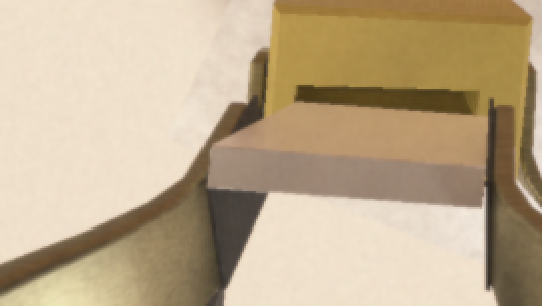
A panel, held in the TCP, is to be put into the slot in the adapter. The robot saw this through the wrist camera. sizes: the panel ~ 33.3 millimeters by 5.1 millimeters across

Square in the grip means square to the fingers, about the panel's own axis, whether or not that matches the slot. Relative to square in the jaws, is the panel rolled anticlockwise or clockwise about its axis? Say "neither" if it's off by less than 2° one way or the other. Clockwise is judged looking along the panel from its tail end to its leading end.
clockwise
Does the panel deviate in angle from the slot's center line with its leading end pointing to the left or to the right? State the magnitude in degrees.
10° right
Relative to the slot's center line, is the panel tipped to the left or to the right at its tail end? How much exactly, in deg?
10° left
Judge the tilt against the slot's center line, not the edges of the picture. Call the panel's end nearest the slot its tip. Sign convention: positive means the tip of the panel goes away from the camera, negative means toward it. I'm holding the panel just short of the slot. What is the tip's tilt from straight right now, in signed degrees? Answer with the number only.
12
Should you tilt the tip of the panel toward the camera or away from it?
toward
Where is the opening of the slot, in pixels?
(388, 102)
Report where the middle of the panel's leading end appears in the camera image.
(392, 123)
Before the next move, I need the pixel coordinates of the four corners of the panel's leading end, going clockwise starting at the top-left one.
(296, 101), (490, 116), (488, 146), (293, 131)
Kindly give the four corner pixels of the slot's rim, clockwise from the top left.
(295, 84), (478, 90), (476, 118), (293, 114)
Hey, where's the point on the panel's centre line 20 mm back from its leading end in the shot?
(371, 148)
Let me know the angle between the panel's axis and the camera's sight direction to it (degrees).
13
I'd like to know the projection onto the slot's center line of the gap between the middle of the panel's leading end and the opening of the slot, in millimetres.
11.8
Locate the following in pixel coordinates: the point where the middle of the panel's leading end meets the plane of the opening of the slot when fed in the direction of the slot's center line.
(388, 101)
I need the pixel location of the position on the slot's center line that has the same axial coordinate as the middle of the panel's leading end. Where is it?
(392, 124)
